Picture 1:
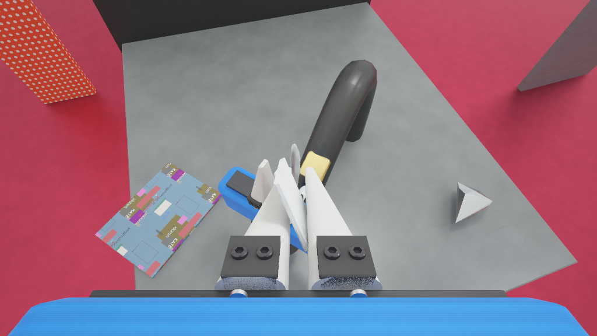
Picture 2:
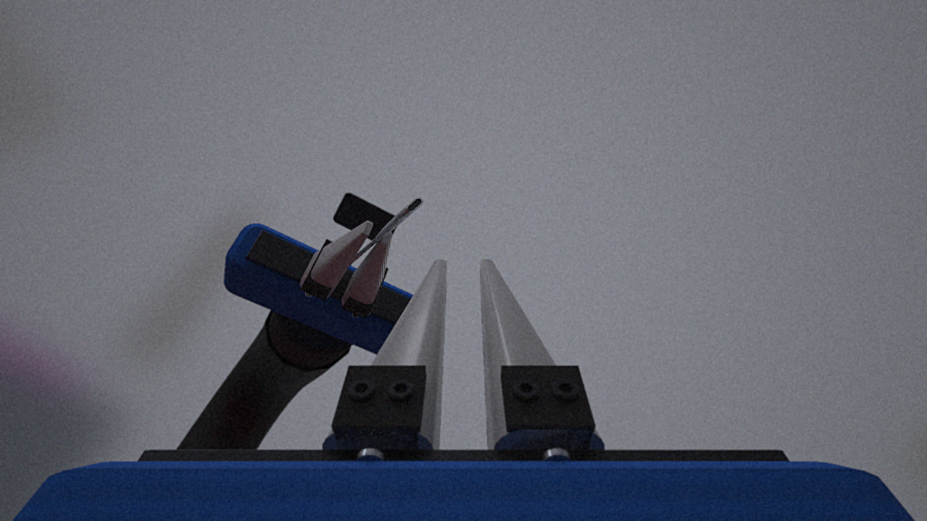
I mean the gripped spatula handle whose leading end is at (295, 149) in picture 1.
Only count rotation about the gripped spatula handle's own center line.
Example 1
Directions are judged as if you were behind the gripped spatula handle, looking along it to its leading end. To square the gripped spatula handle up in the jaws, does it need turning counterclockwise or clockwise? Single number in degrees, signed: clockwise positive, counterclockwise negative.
23
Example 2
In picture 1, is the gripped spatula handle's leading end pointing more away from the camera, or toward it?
Away
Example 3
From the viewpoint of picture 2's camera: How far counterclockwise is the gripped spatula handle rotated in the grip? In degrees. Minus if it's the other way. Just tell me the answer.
-23
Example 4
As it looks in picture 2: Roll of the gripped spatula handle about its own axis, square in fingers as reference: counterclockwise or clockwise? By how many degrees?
23 degrees clockwise
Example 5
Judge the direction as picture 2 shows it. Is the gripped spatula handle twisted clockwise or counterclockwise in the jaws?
Clockwise
